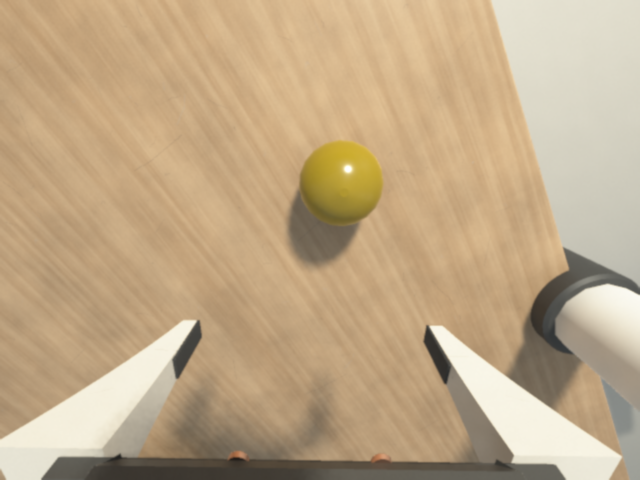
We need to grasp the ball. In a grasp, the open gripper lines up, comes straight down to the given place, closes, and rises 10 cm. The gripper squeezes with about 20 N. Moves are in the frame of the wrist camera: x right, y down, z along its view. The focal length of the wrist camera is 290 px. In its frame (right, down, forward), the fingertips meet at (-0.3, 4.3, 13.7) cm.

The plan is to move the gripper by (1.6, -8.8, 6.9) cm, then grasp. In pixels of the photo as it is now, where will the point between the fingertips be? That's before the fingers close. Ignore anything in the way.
(337, 175)

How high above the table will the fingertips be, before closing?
3.6 cm

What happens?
It's held firmly, and lifts cleanly.
